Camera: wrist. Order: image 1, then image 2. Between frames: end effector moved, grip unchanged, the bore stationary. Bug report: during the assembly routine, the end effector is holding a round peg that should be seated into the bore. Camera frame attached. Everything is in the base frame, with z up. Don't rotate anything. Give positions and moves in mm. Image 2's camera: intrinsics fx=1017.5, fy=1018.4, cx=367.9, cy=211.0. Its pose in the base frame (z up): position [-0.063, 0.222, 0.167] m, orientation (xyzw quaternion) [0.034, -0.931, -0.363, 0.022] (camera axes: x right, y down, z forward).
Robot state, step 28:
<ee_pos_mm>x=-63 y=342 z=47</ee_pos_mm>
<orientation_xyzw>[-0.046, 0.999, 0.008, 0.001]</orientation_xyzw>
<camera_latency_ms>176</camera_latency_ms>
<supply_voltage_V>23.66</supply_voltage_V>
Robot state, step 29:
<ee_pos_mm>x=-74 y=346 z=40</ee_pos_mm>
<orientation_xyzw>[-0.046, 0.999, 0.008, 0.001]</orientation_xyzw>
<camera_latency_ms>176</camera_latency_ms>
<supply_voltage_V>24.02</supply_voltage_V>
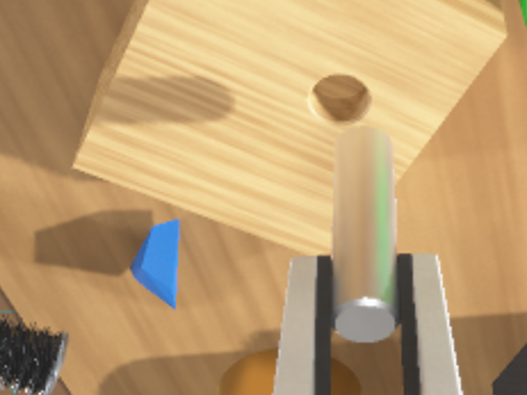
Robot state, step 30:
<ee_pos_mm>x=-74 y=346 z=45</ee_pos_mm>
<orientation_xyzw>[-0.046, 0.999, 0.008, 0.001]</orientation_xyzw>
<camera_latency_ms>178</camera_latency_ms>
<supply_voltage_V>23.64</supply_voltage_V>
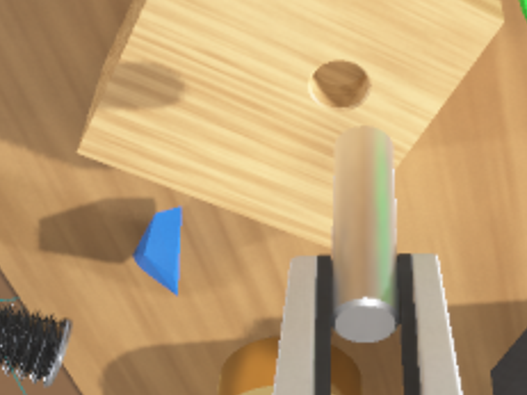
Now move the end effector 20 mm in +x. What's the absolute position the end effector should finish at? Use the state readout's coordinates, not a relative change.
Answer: x=-54 y=346 z=45
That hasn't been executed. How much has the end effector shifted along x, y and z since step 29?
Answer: x=0 y=0 z=5
